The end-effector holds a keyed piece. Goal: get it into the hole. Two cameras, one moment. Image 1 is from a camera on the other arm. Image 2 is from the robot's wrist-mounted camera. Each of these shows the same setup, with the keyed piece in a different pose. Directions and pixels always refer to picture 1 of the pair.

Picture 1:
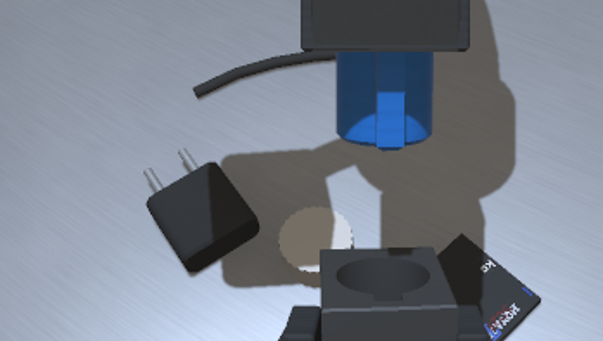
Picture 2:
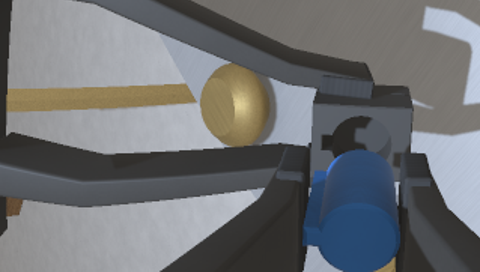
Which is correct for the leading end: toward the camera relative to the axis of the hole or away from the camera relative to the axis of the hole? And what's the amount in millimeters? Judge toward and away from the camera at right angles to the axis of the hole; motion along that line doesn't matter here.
0.0 mm

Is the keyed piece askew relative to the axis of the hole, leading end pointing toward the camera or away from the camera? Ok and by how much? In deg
0°
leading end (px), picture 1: [384, 136]
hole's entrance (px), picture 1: [383, 275]
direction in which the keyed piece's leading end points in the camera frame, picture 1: [-0.01, 1.00, 0.09]

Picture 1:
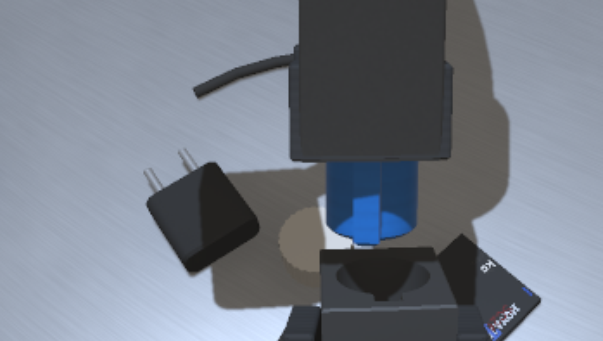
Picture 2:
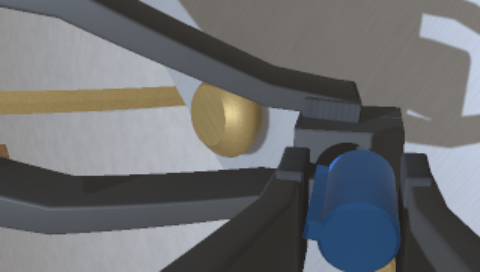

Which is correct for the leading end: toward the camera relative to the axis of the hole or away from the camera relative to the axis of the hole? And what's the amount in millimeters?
2.9 mm away

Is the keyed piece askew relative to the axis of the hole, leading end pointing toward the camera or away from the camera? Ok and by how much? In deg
0°
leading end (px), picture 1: [371, 226]
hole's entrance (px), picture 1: [383, 275]
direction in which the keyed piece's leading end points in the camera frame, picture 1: [-0.01, 1.00, 0.09]
